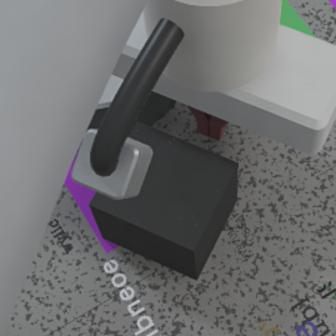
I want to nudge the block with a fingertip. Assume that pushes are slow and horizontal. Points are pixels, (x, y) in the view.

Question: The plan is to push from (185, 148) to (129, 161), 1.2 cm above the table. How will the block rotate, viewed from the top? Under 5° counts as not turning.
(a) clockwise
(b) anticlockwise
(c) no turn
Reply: b
